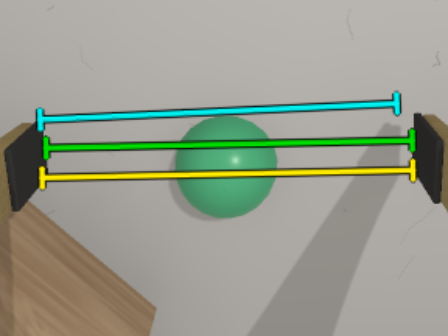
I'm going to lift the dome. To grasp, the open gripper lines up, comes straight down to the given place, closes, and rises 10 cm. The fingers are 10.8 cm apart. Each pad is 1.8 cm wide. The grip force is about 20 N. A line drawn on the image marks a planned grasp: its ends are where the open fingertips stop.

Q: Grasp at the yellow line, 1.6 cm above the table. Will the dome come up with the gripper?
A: No
